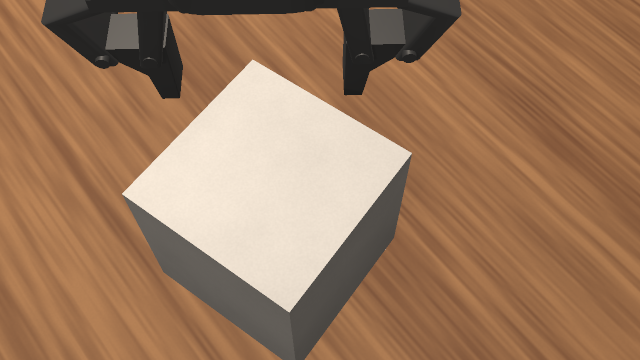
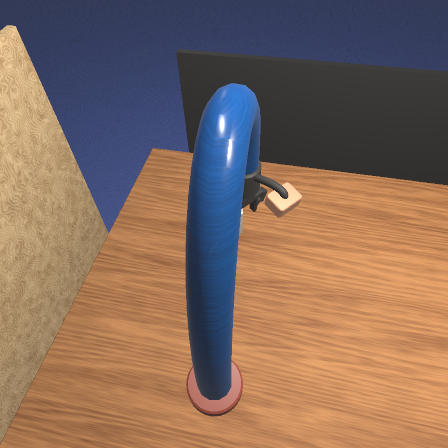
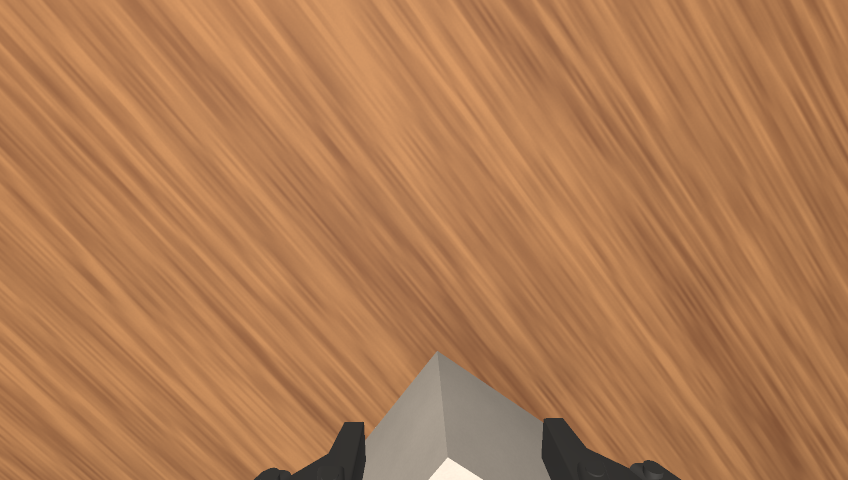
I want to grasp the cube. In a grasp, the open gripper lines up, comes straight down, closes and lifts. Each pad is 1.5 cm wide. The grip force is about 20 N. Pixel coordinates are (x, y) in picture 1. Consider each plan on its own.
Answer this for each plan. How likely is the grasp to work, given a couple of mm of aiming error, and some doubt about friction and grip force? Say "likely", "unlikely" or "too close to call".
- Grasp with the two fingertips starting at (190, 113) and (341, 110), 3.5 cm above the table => unlikely
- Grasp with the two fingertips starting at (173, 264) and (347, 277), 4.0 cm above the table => unlikely
